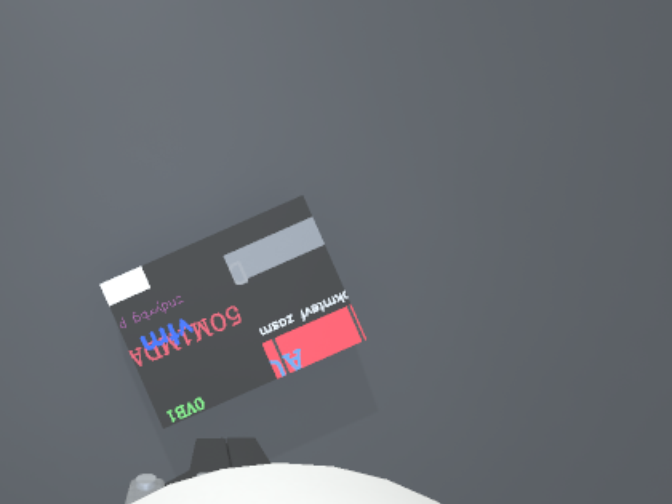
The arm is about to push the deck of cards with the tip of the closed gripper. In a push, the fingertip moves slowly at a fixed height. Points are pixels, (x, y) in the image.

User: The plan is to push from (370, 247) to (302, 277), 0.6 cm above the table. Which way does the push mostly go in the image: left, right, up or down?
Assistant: left

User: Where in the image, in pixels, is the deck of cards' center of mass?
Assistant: (230, 308)

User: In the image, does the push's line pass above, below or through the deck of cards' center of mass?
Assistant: Through it

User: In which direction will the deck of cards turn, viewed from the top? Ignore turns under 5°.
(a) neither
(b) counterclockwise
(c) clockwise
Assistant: a
